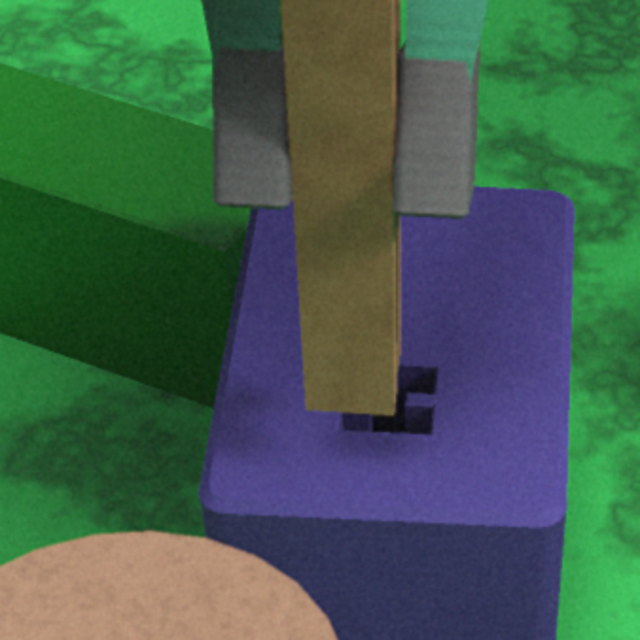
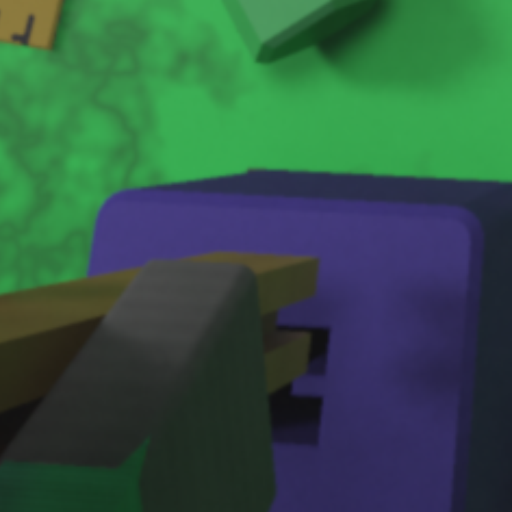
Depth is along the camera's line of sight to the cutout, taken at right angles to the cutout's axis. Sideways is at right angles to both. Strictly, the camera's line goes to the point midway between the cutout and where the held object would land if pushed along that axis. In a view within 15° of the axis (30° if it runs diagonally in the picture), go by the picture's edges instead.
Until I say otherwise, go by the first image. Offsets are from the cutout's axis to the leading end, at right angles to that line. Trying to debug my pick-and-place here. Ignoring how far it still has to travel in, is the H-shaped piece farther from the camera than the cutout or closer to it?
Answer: Closer
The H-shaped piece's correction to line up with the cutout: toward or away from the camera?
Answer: Away
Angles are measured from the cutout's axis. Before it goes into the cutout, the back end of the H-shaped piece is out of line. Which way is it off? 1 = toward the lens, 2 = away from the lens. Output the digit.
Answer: 1
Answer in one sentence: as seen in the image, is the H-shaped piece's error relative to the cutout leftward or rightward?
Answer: Its error is leftward.
